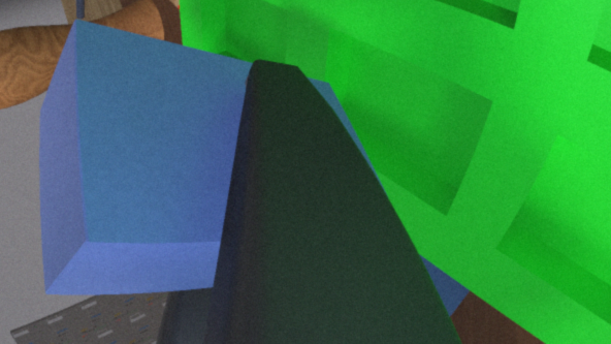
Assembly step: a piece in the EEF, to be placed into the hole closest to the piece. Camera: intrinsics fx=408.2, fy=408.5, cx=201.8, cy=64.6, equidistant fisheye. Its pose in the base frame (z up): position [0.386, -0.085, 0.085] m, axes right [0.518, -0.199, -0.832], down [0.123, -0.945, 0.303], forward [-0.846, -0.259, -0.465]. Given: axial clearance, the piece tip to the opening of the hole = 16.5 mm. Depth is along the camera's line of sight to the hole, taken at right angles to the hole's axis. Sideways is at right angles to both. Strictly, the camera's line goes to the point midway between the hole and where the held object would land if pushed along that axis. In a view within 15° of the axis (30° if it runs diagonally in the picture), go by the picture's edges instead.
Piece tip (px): [326, 177]
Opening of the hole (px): [391, 120]
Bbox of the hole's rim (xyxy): [318, 27, 493, 216]
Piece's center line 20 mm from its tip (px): [239, 174]
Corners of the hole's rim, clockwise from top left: [329, 27], [493, 101], [446, 216], [318, 132]
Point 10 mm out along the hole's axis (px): [361, 142]
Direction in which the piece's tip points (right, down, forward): [0.84, 0.20, 0.50]
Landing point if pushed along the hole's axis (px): [378, 139]
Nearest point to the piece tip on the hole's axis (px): [338, 158]
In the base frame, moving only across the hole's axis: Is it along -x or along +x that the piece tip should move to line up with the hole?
+x
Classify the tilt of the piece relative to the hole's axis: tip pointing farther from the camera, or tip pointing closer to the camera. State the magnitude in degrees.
19° farther
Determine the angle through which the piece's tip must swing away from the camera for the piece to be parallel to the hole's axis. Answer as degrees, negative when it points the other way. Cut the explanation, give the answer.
-19
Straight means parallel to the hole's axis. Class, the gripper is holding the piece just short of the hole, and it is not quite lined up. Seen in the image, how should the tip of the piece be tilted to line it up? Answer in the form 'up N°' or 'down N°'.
up 23°
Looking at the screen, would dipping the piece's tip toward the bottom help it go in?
No
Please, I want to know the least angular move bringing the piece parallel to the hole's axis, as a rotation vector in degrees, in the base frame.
[29, 2, 0]
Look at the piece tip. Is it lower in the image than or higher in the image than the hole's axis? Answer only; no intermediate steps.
Lower
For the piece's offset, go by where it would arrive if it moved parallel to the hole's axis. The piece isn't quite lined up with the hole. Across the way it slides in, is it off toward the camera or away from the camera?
away
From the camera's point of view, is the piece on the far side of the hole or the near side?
The far side
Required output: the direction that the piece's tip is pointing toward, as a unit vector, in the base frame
[0.04, -0.48, -0.88]
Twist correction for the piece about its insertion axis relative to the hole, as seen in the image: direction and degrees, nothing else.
counterclockwise 24°
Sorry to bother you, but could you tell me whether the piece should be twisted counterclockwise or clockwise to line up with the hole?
Counterclockwise
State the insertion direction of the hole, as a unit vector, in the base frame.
[0.00, 0.00, -1.00]
